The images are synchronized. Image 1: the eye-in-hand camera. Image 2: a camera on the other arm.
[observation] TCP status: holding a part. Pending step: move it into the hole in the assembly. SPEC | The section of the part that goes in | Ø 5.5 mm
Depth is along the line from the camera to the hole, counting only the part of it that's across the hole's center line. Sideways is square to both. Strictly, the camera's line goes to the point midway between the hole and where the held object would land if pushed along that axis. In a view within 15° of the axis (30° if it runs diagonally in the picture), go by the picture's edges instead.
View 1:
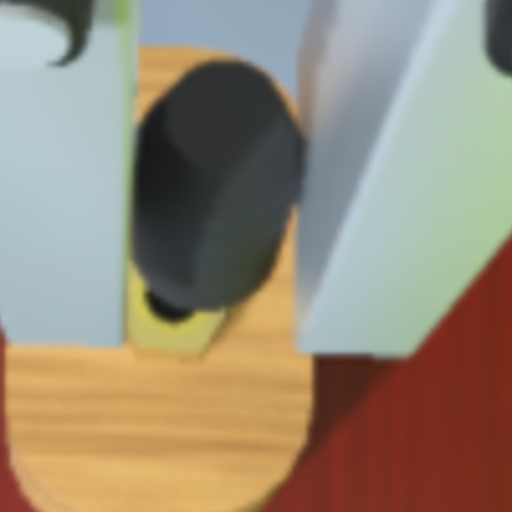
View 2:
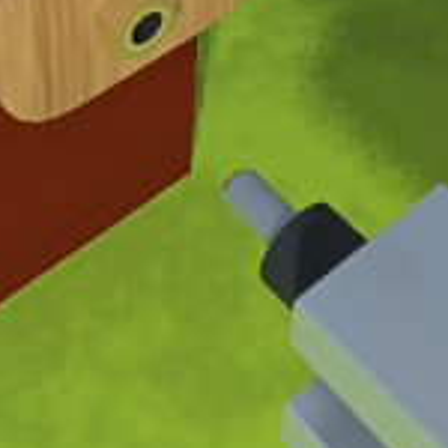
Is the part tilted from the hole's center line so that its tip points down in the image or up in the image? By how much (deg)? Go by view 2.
down, 1 deg
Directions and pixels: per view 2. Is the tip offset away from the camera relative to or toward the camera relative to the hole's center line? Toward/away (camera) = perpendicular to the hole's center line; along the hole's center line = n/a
toward
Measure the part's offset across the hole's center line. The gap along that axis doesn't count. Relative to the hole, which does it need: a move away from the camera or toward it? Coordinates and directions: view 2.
away
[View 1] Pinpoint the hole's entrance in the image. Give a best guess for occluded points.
(172, 296)
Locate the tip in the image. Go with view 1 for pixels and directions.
(197, 282)
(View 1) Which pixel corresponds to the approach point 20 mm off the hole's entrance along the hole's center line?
(190, 229)
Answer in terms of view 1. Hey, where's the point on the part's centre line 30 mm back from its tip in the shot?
(220, 143)
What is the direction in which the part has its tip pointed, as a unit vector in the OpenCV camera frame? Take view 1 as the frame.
[-0.01, 0.18, 0.98]
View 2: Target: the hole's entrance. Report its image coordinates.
(146, 28)
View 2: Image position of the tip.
(234, 182)
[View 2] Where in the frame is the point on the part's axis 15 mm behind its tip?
(320, 266)
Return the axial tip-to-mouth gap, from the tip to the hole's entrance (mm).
26.5 mm
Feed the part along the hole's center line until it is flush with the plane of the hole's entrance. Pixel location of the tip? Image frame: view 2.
(107, 52)
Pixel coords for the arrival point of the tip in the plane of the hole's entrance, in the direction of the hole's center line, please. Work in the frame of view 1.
(172, 363)
